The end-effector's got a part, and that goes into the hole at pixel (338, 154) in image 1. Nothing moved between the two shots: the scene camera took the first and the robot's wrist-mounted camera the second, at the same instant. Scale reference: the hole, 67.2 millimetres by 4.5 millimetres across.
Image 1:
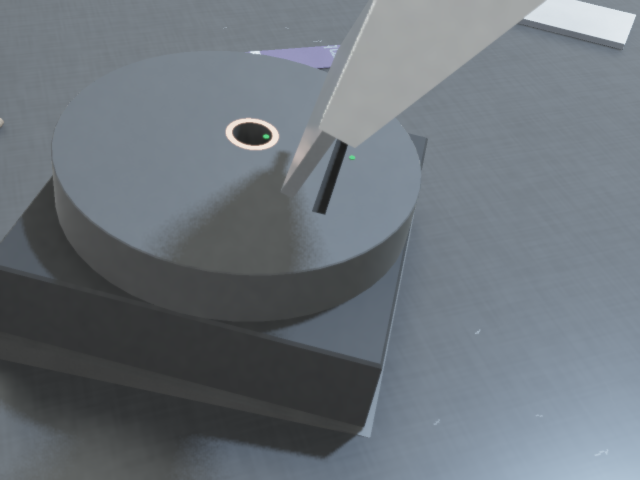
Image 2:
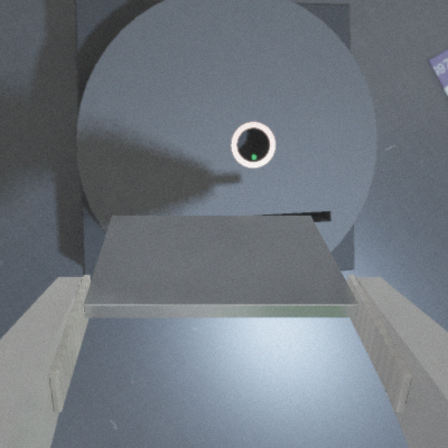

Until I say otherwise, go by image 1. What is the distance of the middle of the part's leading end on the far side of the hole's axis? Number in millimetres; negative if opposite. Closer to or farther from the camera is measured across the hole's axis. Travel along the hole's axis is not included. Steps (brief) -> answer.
Image 1: leading end at (316, 119), hole at (338, 154)
Image 2: leading end at (211, 220), hole at (255, 220)
Let g be the gap along the axis, d the offset away from image 1's camera, and s the offset to the right in image 1
s ≈ -9.1 mm
In image 1 it looks 9.4 mm out along the axis: 0.81 g + 0.58 d + 0.01 s = 9.4
In image 2 it looks 7.6 mm across the axis (down is positive): -0.61 d + 0.79 s = 7.6
Solving: g = 29.1 mm, d = -24.2 mm
=> -24.2
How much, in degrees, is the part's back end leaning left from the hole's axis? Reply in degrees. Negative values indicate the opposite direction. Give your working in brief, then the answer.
Leading end at (316, 119)
10 mm back along its center line: (330, 98)
If it were straight, that would be at (321, 91)
The difference has a component of 10.3 px right
At about 3.35 px/mm, that's 10.3 / 3.35 = 3.1 mm
Its back end leans asin(3.1 / 10) = 18° that way, so its leading end points left
=> -18
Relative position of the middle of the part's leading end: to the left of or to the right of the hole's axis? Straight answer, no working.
Left
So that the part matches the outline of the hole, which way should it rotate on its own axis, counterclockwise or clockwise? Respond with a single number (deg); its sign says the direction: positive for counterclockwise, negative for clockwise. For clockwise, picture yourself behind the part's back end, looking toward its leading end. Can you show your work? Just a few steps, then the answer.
Across its leading end, its midline runs from (310, 115) to (322, 122)
Matched to the hole, that would run from (310, 115) to (322, 122)
So it's rolled about 0°
=> 0
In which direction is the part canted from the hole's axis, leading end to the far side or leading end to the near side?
Far side
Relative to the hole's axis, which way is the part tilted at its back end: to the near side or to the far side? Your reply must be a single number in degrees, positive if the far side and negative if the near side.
-12
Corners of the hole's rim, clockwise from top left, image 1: (349, 104), (360, 107), (325, 214), (311, 211)
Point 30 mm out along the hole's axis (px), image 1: (352, 81)
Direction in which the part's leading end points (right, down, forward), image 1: [-0.41, 0.50, 0.76]
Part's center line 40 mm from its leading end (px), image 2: (219, 300)
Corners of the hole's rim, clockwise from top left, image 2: (174, 219), (331, 210), (331, 221), (174, 231)
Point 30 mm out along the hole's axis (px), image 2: (282, 236)
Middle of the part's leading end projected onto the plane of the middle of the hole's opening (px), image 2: (195, 207)
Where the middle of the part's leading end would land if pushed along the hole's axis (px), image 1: (304, 192)
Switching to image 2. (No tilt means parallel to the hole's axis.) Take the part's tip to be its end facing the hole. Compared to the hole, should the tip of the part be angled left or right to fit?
Left.
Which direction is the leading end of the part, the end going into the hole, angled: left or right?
right
